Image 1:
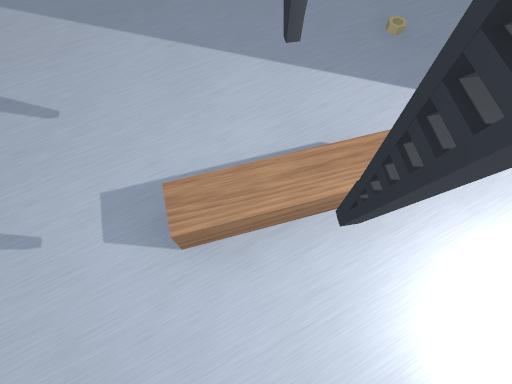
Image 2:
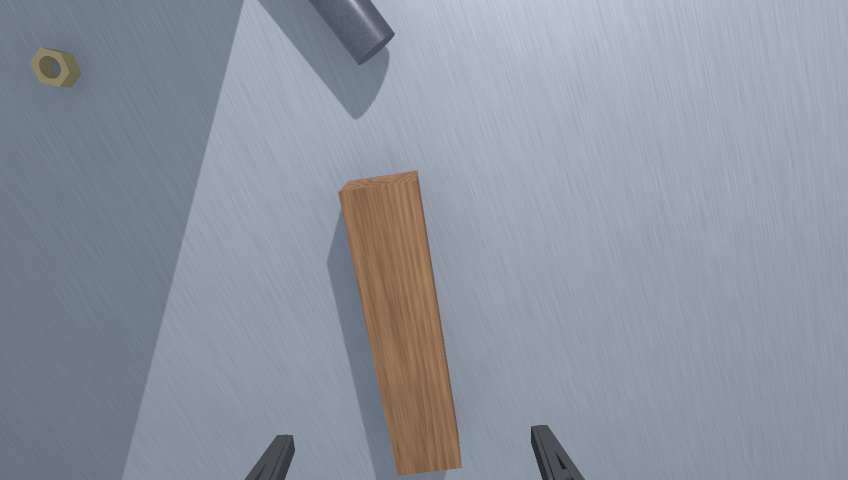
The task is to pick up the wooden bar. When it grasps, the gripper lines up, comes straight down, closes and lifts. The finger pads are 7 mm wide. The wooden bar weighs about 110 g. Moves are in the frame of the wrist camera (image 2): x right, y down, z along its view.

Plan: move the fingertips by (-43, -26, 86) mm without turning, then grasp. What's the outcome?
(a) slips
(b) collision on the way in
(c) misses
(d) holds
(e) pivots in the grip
b
